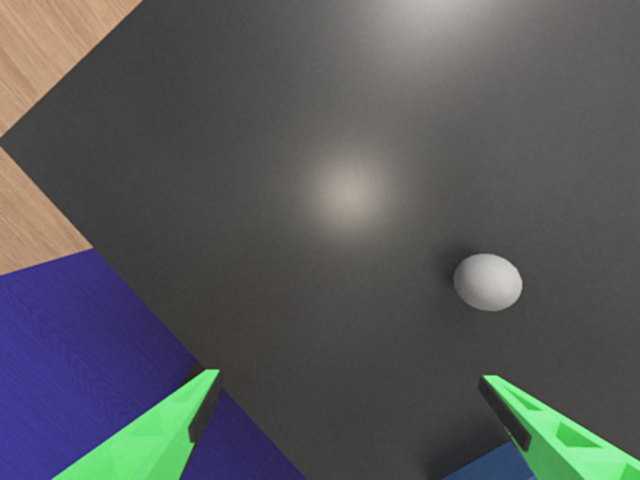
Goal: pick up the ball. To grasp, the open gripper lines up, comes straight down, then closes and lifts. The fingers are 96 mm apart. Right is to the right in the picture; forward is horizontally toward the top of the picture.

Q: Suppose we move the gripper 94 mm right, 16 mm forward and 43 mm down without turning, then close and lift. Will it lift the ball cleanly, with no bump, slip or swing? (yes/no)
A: no

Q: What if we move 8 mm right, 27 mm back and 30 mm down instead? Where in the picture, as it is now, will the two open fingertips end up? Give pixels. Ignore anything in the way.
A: [267, 373] and [450, 377]

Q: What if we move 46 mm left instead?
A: [104, 374] and [354, 379]

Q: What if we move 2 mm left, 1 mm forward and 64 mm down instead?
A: [261, 296] and [413, 298]

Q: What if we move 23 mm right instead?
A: [284, 377] and [542, 383]

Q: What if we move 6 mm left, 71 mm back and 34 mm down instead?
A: [248, 431] and [412, 435]

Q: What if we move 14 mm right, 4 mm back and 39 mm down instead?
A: [279, 326] and [458, 329]
